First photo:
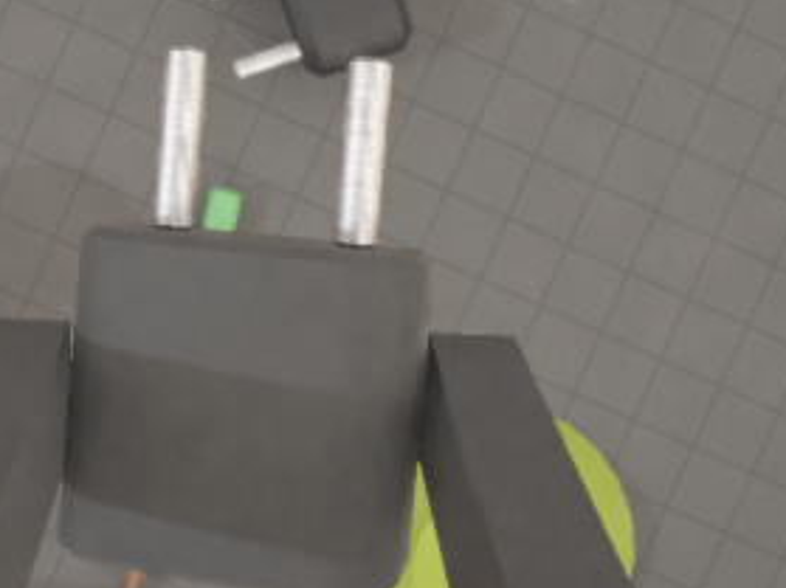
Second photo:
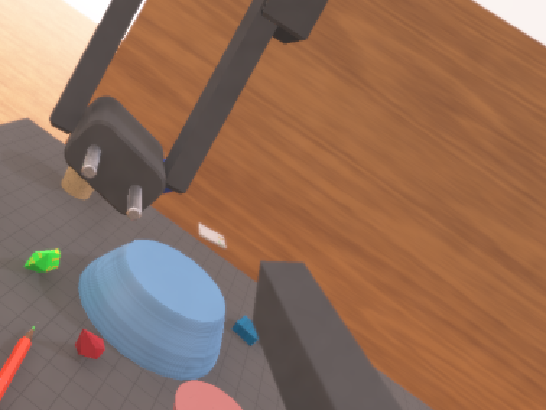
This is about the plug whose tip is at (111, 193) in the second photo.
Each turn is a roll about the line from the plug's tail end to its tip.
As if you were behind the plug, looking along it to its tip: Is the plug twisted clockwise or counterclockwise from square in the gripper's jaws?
counterclockwise
